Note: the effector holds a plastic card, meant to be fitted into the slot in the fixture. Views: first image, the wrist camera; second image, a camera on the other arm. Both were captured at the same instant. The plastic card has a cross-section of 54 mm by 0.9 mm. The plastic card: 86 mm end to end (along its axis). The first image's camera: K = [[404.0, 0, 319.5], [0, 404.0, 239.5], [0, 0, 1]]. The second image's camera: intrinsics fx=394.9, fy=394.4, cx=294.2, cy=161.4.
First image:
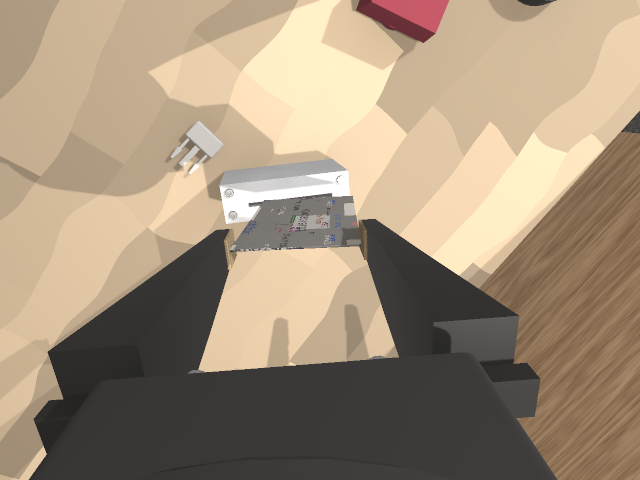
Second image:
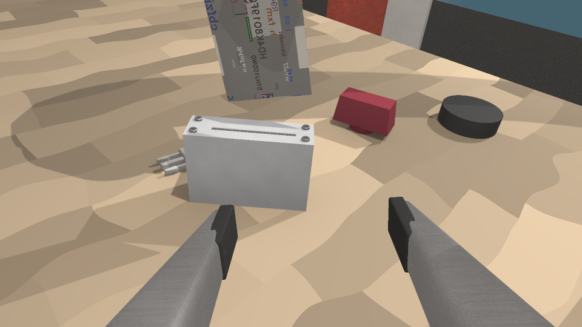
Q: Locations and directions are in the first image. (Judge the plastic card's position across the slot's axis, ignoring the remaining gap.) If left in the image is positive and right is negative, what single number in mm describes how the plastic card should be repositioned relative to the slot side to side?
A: +9 mm
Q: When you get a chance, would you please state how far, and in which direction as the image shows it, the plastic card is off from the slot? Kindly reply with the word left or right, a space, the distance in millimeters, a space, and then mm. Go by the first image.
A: right 9 mm
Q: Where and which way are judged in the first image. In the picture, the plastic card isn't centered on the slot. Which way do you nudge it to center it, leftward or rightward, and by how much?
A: Leftward, 9 mm
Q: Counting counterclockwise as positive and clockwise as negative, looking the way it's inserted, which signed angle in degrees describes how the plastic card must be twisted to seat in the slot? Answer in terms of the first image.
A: 2°
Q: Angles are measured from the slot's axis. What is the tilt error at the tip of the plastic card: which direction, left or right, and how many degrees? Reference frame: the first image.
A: Right, 11°
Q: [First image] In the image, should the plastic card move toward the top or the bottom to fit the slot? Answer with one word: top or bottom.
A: bottom
